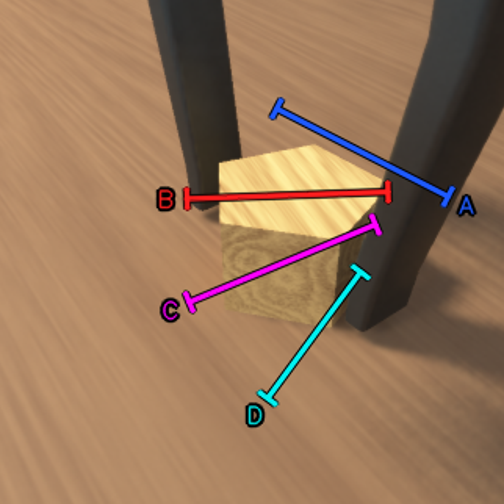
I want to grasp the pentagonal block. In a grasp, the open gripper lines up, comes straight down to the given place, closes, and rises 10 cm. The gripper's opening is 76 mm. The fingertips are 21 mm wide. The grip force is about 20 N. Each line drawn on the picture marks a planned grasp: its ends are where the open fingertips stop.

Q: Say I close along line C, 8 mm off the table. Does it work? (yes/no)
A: yes
